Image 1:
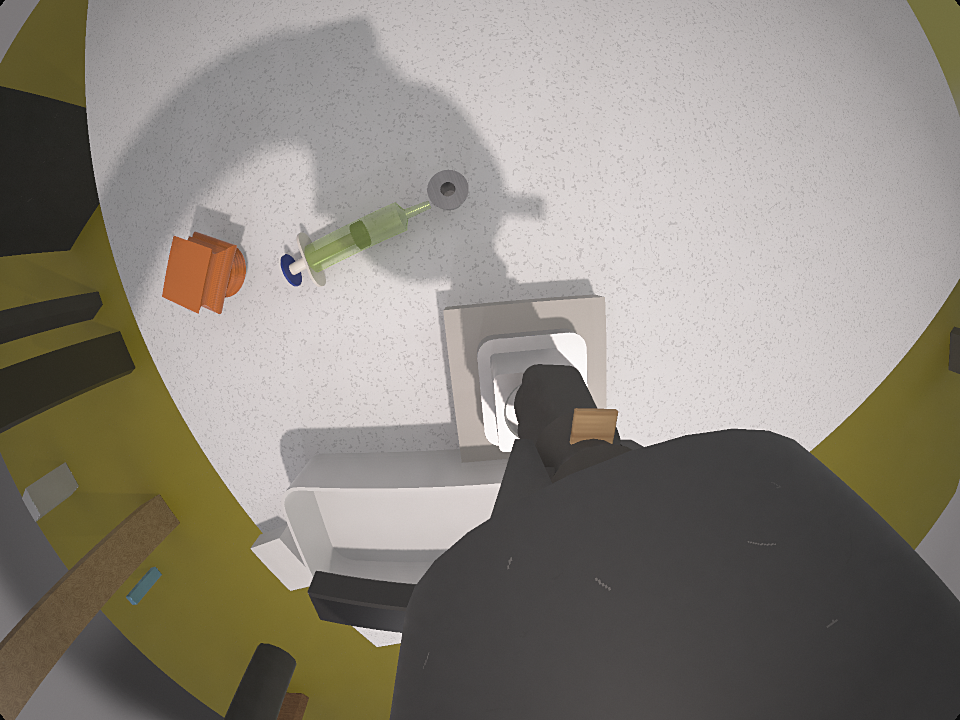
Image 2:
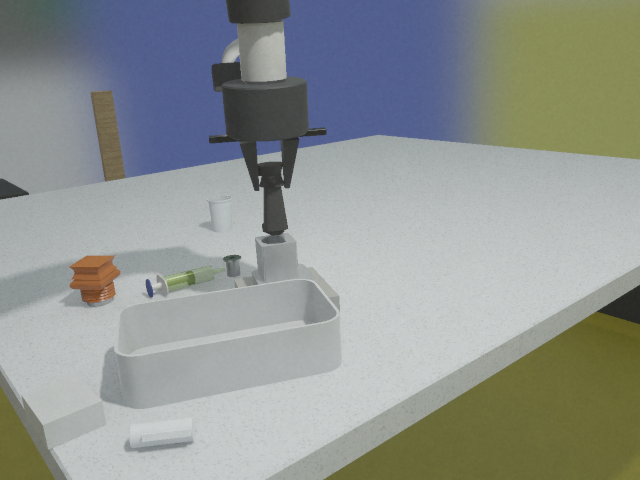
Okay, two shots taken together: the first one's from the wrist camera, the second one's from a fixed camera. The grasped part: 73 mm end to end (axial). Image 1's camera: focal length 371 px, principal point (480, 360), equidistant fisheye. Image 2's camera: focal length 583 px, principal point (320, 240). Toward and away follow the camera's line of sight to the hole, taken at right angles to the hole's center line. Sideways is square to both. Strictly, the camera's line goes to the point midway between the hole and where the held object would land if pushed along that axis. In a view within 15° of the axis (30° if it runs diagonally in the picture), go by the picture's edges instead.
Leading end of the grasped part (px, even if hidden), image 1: (546, 399)
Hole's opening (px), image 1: (538, 411)
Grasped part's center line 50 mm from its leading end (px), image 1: (575, 456)
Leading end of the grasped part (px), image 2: (276, 233)
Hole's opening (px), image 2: (275, 239)
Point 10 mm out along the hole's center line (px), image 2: (274, 230)
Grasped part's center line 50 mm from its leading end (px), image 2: (272, 186)
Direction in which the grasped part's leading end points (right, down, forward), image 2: [0.06, 0.95, 0.29]
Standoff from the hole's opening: 3.8 mm
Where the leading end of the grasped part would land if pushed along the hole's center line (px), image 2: (276, 237)
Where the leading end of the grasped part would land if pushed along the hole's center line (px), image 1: (544, 396)

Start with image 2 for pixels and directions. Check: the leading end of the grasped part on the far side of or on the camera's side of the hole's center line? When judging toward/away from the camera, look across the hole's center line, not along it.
Far side

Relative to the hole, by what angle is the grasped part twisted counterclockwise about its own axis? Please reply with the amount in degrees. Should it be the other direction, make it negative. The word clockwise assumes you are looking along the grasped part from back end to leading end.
-8

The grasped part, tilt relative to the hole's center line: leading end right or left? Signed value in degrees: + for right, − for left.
0

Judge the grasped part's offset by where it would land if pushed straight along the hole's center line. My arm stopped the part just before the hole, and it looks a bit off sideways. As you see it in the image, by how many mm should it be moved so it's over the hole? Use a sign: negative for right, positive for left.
+1.4 mm
